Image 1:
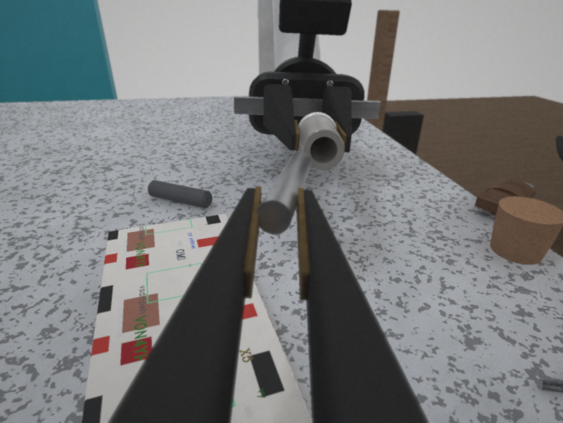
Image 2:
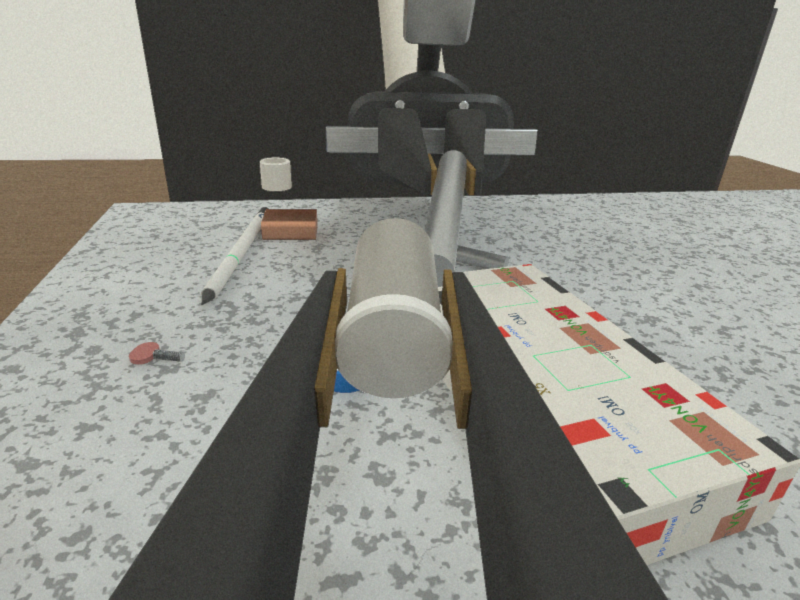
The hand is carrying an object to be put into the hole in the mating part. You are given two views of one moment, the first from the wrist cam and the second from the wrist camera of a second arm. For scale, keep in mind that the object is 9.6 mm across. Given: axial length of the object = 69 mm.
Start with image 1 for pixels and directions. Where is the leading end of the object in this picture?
(300, 162)
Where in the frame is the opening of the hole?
(323, 150)
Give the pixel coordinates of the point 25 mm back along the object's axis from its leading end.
(293, 176)
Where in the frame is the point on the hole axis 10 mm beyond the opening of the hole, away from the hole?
(326, 156)
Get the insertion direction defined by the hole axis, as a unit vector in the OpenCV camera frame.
[0.01, -0.40, 0.92]
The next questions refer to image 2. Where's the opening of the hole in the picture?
(394, 252)
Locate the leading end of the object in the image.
(434, 271)
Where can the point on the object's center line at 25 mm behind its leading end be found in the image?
(443, 223)
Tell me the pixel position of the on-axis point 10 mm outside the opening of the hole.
(395, 234)
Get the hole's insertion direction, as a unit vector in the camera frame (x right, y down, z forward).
[0.00, 0.55, -0.84]
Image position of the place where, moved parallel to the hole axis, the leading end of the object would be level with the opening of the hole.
(434, 273)
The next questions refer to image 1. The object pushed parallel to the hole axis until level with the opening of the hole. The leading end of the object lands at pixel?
(300, 161)
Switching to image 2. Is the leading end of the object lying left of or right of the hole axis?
Right
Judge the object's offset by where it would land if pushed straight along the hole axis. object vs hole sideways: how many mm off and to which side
9 mm, right
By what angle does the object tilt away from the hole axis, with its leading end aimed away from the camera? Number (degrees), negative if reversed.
2.8
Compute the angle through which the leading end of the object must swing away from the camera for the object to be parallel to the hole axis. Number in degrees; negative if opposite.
-2.8
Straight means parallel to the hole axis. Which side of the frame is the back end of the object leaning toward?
Right
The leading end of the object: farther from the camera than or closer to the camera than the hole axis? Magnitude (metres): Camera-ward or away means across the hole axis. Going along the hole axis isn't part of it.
0.006 m farther
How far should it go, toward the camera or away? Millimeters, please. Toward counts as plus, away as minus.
+6 mm
